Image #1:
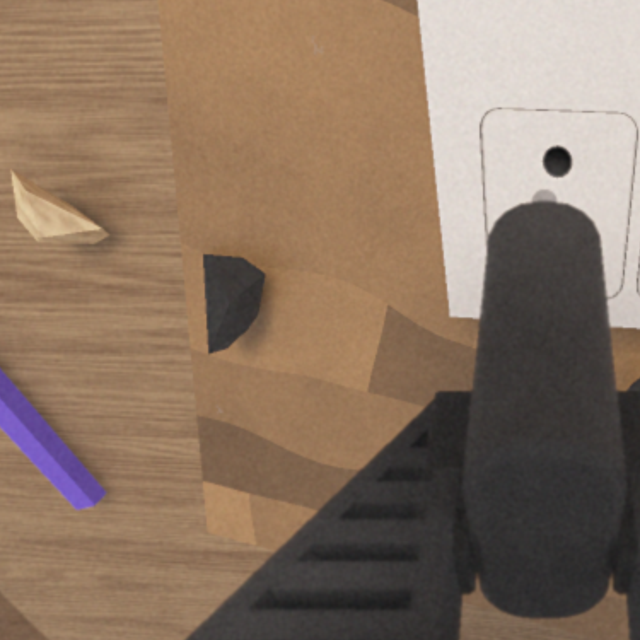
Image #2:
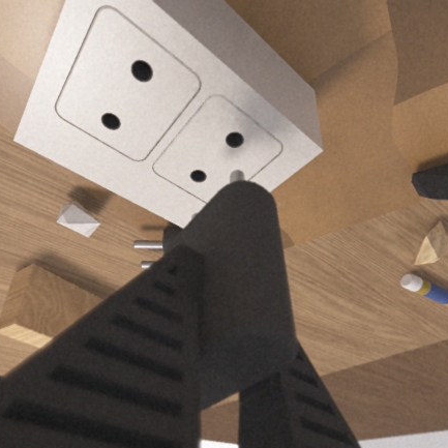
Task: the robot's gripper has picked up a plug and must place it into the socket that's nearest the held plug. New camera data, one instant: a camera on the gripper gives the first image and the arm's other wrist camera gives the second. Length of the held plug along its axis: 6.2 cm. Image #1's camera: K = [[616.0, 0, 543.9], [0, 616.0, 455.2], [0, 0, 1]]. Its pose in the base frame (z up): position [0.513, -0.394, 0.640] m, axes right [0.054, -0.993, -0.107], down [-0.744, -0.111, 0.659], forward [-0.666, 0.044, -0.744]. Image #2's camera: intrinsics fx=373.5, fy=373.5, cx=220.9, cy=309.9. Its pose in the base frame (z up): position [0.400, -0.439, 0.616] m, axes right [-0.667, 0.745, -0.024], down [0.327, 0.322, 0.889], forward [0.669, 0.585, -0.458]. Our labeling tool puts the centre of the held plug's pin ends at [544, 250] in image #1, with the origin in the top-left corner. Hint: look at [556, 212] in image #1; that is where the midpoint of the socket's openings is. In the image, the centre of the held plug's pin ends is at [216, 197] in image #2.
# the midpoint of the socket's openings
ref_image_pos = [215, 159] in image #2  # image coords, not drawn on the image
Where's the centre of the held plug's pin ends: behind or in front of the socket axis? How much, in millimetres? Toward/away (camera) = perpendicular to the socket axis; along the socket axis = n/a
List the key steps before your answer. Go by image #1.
Image #1: tip at [544, 250], socket at [556, 212]
Image #2: tip at [216, 197], socket at [215, 159]
Let g be the gap along the axis, d the offset away from image #1's camera, and s the offset to the right in image #1
s ≈ -0.4 mm
In image #1 it looks 6.6 mm out along the axis: 0.35 g + 0.94 d = 6.6
In image #2 it looks 10.8 mm out along the axis: 0.65 g - 0.49 d - 0.58 s = 10.8
Solving: g = 16.8 mm, d = 0.8 mm
Final answer: 0.8 mm behind
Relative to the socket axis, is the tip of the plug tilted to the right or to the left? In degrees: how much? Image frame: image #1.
8° left
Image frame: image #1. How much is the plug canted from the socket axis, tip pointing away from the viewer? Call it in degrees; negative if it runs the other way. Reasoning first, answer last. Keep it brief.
If it were straight, the plug would be seen about 24° from end-on
It's seen about 33° from end-on
Its back end leans 33 - 24 = 9° away from the viewer, so its tip points toward the viewer
Final answer: -9
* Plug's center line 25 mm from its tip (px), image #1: [544, 342]
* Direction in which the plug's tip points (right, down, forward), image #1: [0.00, -0.78, 0.63]
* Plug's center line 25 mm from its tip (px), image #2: [215, 253]
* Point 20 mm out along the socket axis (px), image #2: [213, 205]
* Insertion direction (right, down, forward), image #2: [0.02, -0.89, 0.46]
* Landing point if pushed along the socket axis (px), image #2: [218, 158]
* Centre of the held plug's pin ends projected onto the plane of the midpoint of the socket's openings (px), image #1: [553, 215]
